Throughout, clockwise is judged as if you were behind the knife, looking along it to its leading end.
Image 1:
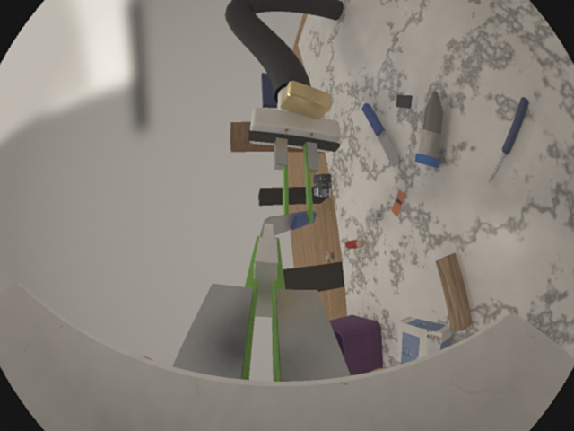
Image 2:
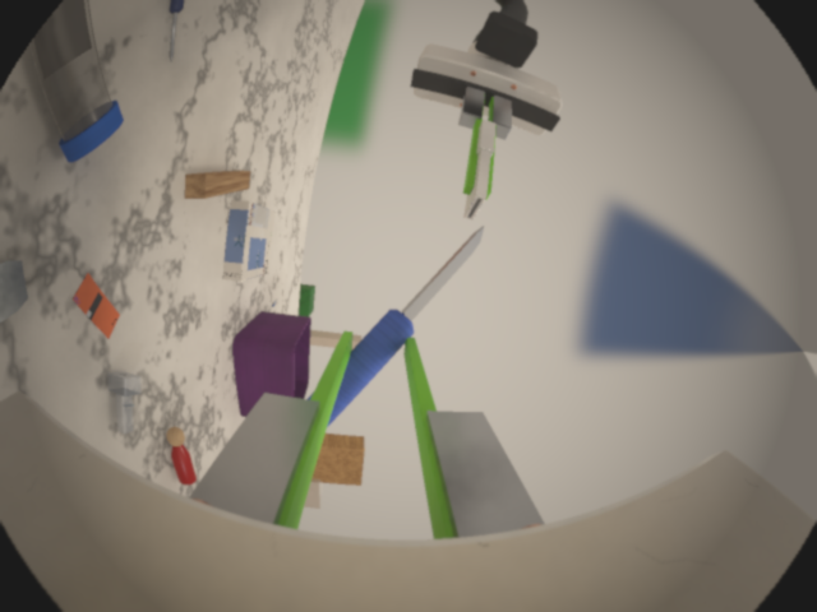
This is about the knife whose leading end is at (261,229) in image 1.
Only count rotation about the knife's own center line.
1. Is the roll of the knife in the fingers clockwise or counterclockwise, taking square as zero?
Counterclockwise
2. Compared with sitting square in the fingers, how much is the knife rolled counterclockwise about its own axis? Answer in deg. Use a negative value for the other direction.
15
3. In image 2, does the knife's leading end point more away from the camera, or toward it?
Away
